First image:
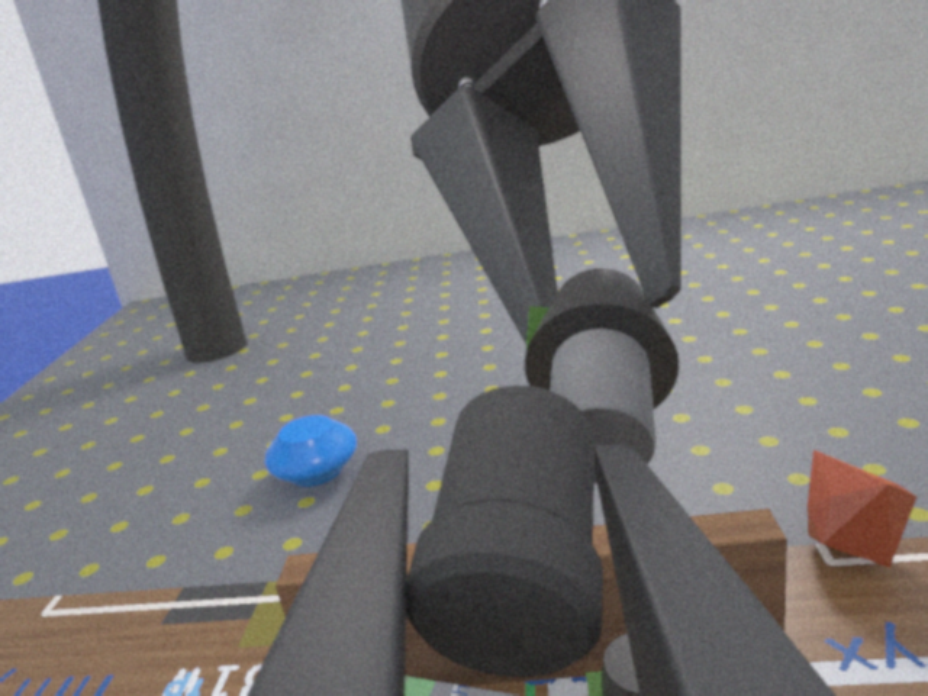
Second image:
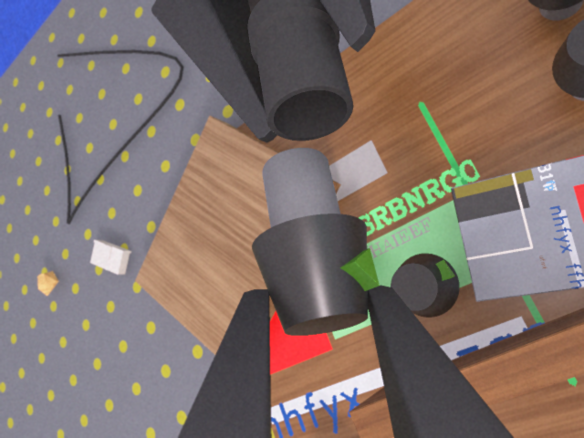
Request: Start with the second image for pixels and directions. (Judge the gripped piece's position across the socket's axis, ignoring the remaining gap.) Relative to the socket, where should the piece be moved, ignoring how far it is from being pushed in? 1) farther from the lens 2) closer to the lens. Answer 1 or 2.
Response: 2

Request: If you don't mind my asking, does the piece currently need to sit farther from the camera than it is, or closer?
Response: closer

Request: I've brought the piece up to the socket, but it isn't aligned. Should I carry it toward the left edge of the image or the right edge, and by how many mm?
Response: The right edge, 7.6 mm

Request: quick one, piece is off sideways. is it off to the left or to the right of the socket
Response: to the left
